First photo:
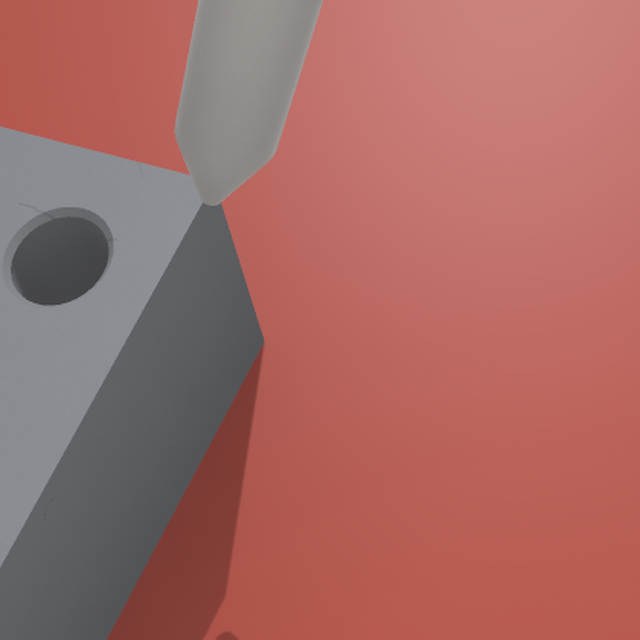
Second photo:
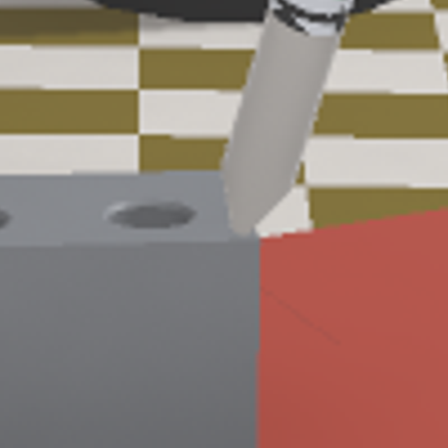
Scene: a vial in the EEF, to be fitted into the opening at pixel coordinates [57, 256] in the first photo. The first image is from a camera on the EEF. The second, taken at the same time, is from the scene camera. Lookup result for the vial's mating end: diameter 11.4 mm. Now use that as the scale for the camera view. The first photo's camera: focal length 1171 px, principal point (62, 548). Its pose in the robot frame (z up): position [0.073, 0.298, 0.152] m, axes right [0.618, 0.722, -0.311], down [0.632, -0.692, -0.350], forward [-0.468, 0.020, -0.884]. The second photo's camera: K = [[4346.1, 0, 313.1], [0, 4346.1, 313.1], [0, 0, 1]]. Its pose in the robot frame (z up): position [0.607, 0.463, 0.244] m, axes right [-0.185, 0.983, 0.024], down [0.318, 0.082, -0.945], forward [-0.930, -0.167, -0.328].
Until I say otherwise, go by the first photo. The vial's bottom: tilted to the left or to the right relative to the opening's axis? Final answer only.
left
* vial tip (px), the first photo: (211, 195)
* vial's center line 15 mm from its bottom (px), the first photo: (234, 101)
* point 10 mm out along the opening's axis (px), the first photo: (29, 207)
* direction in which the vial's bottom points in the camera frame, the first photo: [-0.05, 0.38, 0.92]
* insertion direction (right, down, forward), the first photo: [0.31, 0.35, 0.88]
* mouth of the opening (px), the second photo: (149, 214)
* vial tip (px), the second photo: (240, 229)
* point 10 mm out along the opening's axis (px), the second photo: (150, 152)
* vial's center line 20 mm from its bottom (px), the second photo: (274, 121)
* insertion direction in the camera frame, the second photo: [-0.02, 0.94, 0.33]
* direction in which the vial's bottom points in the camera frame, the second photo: [-0.26, 0.79, 0.56]
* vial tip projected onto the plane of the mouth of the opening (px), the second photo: (240, 244)
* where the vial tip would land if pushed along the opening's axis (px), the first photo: (215, 208)
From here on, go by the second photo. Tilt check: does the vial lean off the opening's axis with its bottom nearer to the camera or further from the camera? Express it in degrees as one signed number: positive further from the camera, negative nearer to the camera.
16.2
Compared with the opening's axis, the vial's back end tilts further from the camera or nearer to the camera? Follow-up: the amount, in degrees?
nearer, 16.2 degrees
